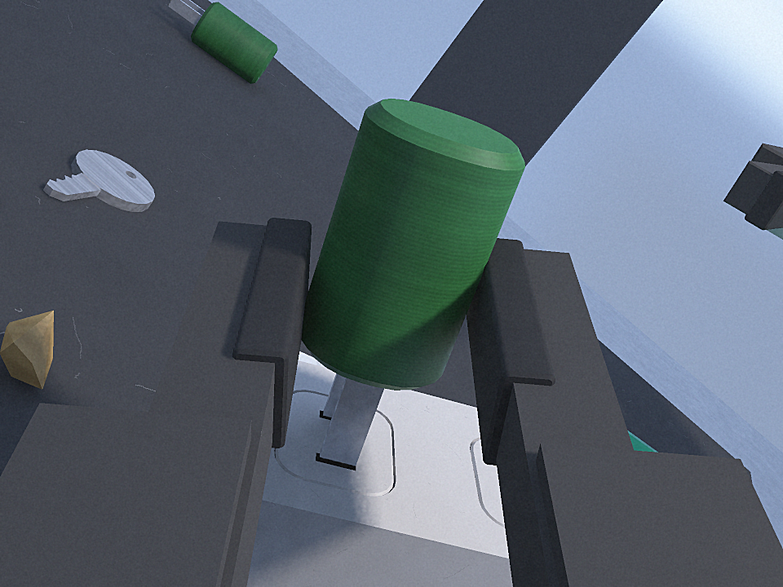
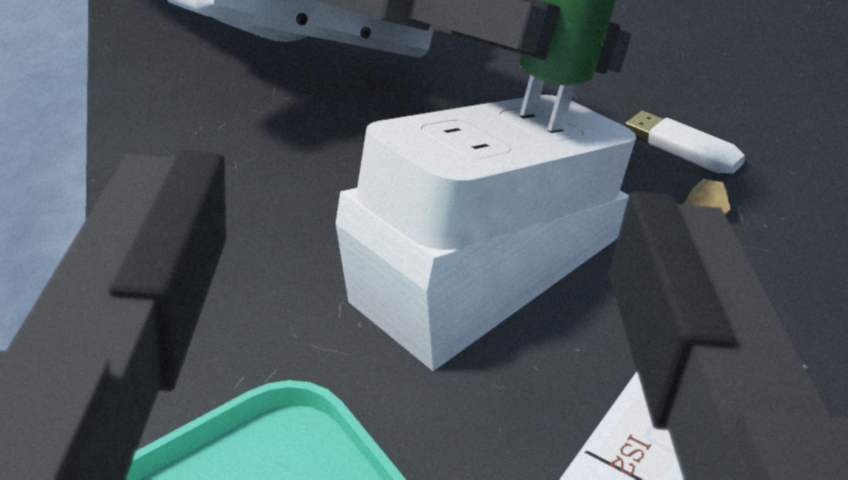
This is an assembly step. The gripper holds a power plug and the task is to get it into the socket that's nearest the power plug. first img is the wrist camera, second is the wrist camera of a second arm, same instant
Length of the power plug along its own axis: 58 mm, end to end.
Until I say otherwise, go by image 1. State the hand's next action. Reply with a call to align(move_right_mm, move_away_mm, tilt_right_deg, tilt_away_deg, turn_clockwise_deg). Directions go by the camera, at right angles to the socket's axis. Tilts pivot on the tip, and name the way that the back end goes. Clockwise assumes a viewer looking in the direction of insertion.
align(-0.2, 0.3, 0, -2, 0)
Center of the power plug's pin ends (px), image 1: (338, 438)
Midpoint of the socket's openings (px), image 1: (337, 439)
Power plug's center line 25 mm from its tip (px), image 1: (381, 316)
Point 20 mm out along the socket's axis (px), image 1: (371, 344)
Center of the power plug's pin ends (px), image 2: (541, 122)
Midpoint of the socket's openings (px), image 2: (541, 123)
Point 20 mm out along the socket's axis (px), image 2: (556, 67)
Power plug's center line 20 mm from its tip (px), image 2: (556, 66)
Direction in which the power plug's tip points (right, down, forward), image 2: [-0.19, 0.85, 0.49]
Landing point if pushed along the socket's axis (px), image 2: (540, 123)
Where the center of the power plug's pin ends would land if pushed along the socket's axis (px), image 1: (337, 440)
